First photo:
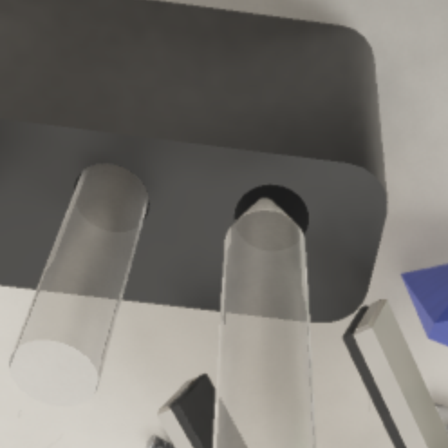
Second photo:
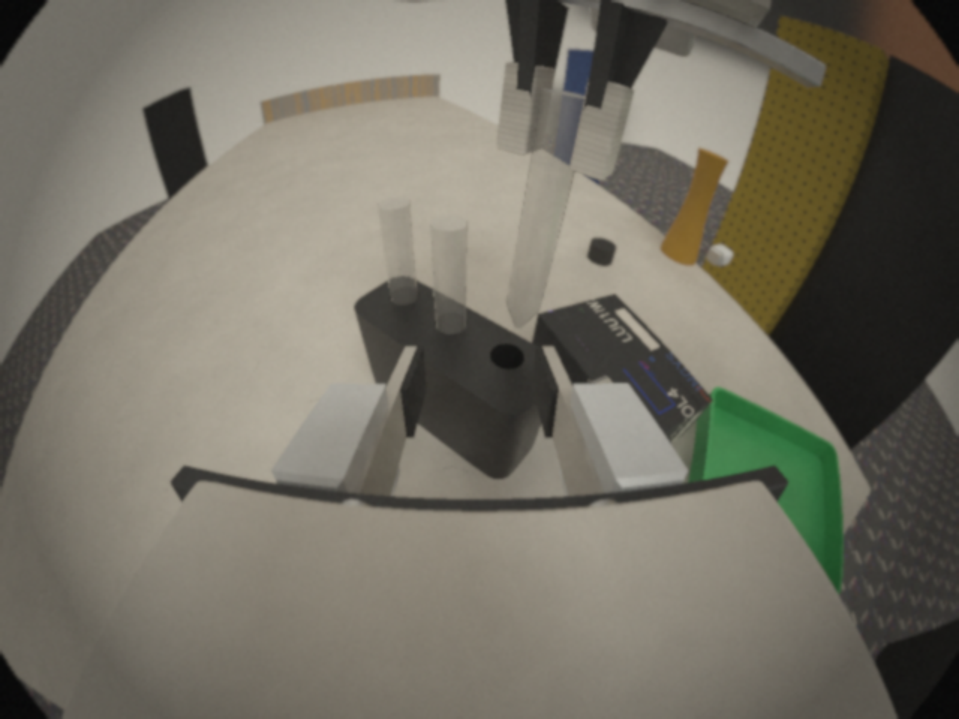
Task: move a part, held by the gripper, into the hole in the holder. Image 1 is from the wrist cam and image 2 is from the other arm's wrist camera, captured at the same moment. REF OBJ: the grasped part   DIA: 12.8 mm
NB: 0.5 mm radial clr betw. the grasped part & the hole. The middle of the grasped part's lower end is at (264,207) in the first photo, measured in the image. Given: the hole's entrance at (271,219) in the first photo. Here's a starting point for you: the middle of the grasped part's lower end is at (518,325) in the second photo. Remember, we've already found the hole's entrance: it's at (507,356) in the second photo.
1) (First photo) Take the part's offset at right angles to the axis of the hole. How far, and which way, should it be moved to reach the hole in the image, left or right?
1.3 mm right
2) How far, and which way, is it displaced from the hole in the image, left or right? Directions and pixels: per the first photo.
1.3 mm left
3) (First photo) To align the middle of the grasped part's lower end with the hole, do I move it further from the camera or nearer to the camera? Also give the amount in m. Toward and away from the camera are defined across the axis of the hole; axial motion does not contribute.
further, 0.0081 m
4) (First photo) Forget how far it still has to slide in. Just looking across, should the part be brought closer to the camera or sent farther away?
farther away
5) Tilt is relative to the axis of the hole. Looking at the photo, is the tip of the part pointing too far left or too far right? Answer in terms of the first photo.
It's pointing too far left.
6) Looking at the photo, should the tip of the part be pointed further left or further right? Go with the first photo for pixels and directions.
It should be pointed further right.
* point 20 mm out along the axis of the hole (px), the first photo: (266,285)
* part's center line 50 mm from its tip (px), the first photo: (264,422)
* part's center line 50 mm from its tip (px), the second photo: (544,206)
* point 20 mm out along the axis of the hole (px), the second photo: (512,317)
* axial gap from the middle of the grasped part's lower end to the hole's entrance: 0.0095 m
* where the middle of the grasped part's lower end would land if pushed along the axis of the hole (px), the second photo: (515,342)
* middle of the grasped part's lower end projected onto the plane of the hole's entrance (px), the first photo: (267,177)
